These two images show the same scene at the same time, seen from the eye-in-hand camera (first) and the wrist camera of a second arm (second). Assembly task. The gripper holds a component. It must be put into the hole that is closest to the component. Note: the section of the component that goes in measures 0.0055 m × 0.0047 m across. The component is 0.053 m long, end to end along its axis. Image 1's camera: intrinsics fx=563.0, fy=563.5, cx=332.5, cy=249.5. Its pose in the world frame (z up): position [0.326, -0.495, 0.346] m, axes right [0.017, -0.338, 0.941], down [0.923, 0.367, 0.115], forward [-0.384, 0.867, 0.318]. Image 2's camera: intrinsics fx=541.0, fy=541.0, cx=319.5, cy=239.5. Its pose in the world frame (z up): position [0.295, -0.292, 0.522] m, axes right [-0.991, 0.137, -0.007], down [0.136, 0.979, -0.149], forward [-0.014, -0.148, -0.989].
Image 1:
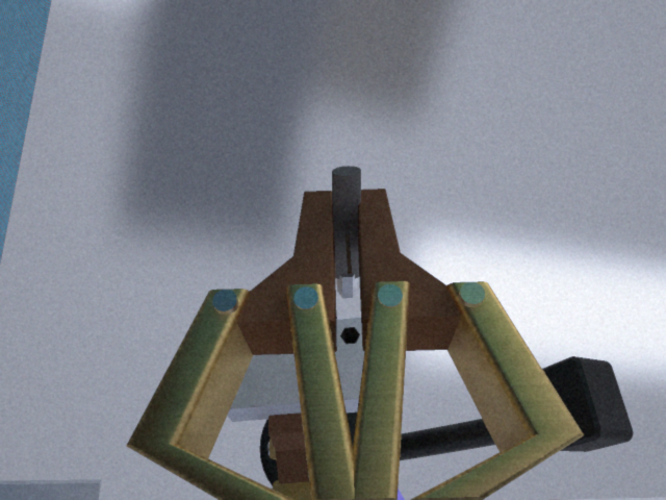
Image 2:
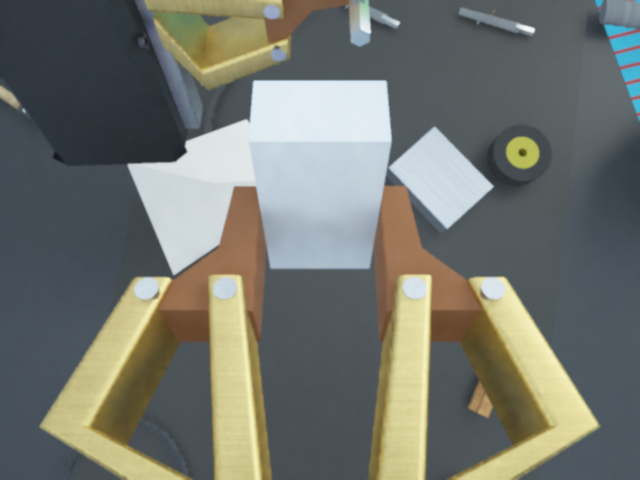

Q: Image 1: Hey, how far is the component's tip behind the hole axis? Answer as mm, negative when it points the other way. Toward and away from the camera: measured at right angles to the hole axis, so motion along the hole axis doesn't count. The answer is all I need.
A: 2.9
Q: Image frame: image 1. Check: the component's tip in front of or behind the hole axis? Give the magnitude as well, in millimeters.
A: 2.9 mm behind
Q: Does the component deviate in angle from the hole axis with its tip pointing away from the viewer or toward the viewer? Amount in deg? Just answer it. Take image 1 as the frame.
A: 0.0°
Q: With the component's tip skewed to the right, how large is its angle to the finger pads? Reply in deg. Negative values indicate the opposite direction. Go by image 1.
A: -0.8
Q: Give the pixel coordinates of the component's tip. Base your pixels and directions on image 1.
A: (347, 290)
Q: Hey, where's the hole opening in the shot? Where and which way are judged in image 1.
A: (350, 335)
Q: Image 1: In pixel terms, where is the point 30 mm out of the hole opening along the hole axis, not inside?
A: (349, 294)
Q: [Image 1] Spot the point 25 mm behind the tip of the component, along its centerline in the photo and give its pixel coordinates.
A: (346, 244)
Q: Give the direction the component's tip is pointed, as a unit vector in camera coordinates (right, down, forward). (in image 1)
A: [0.02, 0.50, 0.87]
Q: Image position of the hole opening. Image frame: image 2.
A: (351, 119)
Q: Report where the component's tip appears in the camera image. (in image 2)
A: (360, 37)
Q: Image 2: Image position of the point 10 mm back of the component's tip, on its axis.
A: (358, 10)
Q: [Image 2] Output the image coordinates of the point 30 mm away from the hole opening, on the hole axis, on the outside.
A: (347, 26)
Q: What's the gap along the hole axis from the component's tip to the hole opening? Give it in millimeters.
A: 26.4 mm
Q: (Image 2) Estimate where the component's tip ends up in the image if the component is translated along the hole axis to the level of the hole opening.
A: (364, 120)
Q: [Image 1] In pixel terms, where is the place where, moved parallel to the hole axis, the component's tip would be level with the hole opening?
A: (348, 326)
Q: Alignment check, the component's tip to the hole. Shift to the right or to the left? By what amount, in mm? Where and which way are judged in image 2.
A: 2.9 mm left
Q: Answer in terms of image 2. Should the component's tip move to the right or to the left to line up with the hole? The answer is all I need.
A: left
